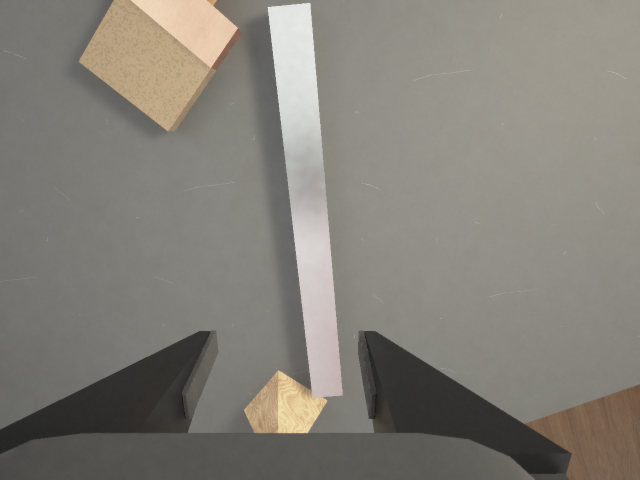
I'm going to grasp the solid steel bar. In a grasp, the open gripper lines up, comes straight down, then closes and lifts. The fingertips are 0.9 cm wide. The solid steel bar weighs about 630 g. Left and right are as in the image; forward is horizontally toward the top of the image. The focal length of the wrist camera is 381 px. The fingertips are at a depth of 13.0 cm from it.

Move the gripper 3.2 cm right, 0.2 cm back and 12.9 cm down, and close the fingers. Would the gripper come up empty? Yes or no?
Yes

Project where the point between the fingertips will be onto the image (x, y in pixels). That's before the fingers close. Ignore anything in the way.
[350, 232]

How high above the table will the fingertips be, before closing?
0.7 cm
